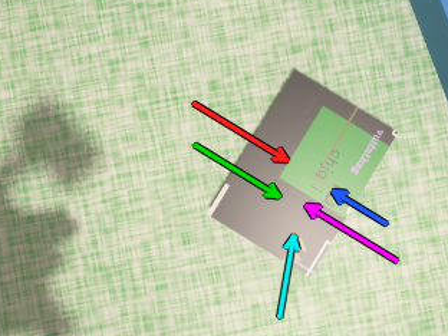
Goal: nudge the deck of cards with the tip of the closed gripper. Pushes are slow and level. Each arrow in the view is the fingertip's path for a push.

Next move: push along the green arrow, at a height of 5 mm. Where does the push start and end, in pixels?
From [195, 145] to [278, 196]

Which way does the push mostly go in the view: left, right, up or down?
right

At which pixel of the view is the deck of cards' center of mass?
[302, 172]

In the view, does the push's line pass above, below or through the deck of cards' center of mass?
Below it

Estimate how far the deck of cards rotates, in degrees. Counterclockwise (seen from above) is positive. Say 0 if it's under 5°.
26
